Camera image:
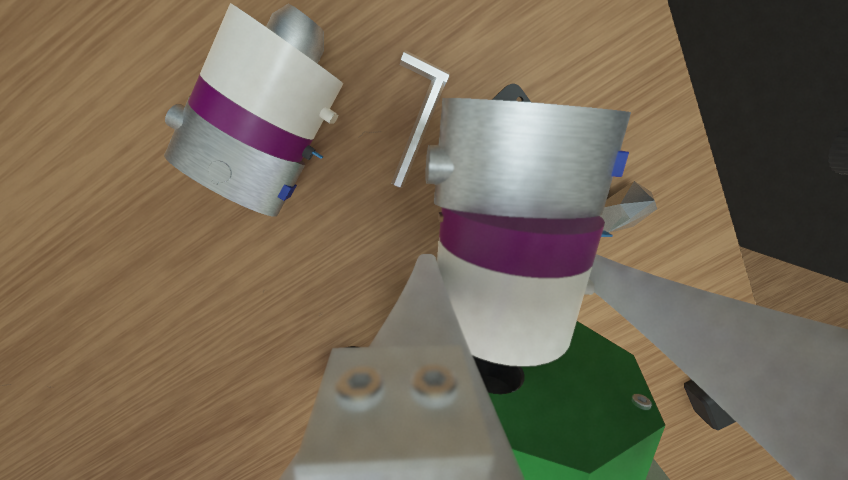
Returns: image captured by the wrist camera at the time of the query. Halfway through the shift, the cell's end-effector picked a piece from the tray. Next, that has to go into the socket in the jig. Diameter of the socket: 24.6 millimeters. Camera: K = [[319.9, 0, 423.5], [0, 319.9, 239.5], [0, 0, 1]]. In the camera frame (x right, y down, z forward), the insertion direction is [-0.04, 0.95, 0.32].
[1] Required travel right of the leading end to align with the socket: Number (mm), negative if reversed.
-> 0.4
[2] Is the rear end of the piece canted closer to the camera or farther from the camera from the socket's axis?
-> closer
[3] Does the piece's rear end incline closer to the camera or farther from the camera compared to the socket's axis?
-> closer
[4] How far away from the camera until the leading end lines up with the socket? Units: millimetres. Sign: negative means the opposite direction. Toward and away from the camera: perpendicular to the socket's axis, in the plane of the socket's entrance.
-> 0.4
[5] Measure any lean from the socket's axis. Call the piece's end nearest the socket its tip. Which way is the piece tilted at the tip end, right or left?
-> Left
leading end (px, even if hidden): [493, 346]
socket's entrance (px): [491, 369]
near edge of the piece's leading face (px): [491, 360]
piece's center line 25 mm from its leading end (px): [503, 292]
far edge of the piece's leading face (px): [495, 333]
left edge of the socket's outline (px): [462, 362]
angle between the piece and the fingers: 85°
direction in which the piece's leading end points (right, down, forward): [-0.07, 0.93, 0.36]
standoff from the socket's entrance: 11.9 mm
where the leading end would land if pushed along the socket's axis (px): [490, 370]
